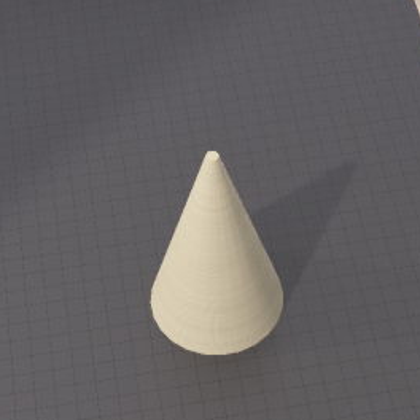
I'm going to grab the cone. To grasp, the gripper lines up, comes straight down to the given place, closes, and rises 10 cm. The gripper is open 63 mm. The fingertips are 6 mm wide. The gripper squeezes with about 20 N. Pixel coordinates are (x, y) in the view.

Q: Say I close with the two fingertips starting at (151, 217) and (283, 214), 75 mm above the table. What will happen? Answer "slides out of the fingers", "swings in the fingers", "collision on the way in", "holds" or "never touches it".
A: holds
